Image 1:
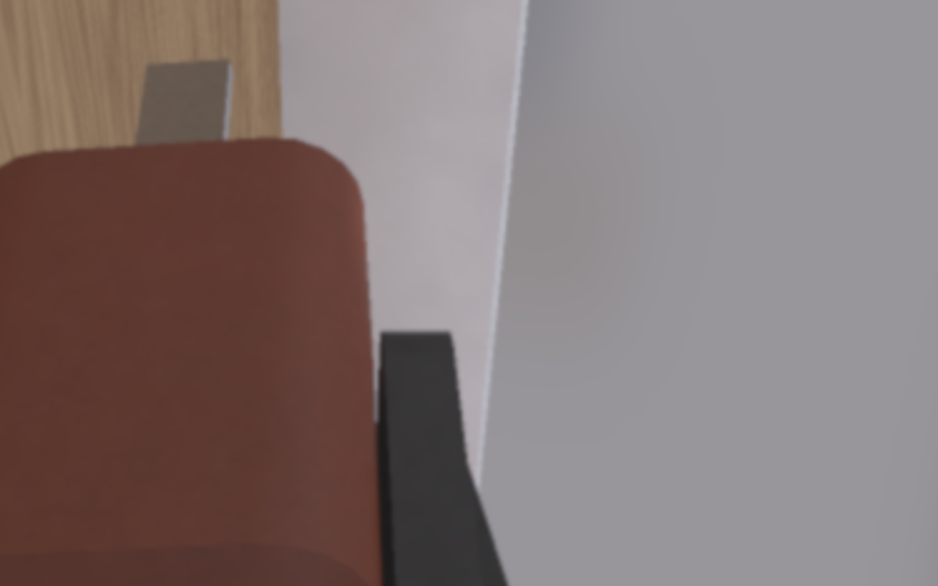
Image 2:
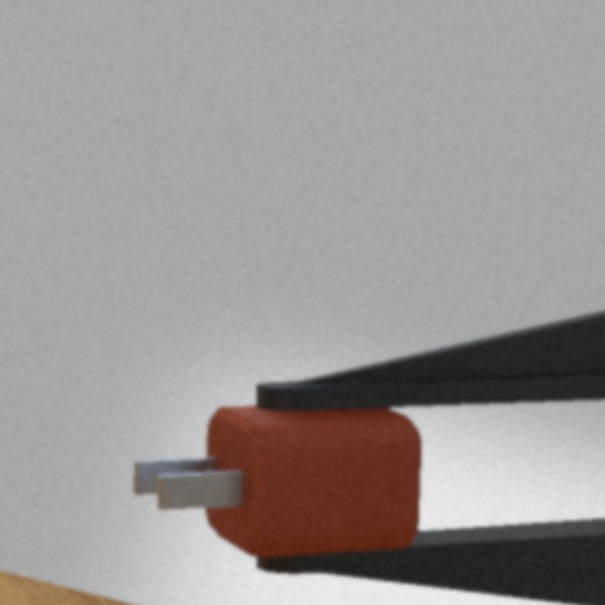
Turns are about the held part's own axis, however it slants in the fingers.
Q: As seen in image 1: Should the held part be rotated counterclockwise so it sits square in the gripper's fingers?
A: no
